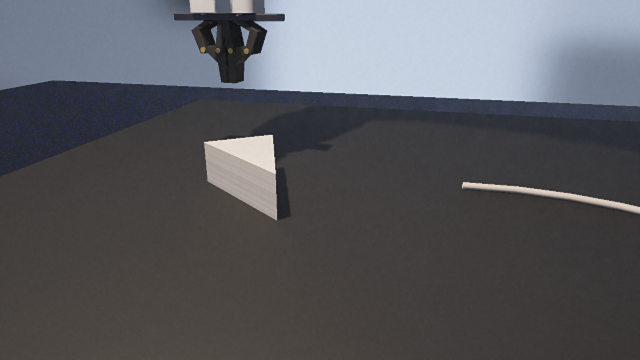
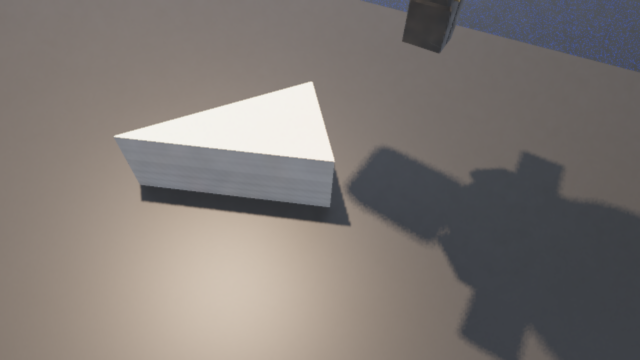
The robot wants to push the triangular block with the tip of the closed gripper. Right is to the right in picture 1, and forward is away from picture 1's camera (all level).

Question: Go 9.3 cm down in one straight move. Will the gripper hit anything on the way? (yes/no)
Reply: yes
